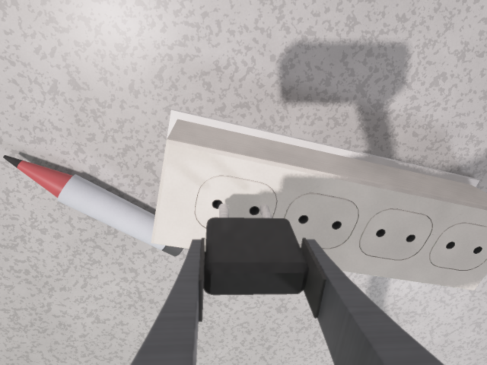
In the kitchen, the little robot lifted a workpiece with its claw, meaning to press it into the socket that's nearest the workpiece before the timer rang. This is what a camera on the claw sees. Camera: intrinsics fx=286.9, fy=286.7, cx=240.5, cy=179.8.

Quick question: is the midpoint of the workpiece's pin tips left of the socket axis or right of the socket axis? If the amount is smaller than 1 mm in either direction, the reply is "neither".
Right
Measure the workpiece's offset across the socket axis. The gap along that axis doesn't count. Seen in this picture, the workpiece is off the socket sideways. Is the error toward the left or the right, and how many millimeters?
Toward the right, 3.8 mm
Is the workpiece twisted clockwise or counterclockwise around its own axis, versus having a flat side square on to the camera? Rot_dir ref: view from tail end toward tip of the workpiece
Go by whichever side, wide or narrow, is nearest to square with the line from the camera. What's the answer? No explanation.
Clockwise
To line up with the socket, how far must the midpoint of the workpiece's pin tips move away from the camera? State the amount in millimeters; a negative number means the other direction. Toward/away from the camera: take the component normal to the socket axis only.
3.8
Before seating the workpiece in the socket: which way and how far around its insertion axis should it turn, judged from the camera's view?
clockwise 10.4°
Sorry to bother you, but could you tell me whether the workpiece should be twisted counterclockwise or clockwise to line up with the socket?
Clockwise
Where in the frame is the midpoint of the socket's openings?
(236, 207)
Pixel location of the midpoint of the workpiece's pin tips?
(243, 207)
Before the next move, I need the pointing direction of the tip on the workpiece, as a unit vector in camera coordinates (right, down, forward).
[-0.08, -0.42, 0.91]
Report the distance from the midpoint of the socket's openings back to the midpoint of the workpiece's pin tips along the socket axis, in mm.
7.4
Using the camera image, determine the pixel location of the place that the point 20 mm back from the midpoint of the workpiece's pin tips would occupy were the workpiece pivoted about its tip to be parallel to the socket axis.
(248, 232)
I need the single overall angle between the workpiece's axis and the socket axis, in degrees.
0.4
